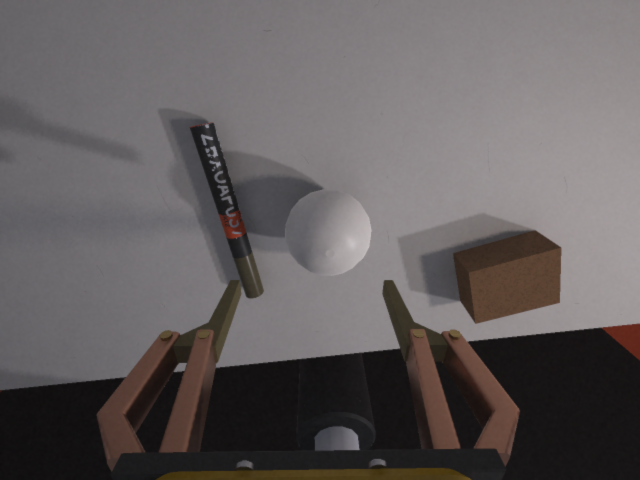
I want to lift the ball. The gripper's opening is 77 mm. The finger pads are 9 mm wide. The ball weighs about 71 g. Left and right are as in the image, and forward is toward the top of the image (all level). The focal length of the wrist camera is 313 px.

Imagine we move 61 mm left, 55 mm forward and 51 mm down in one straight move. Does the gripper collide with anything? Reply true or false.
false
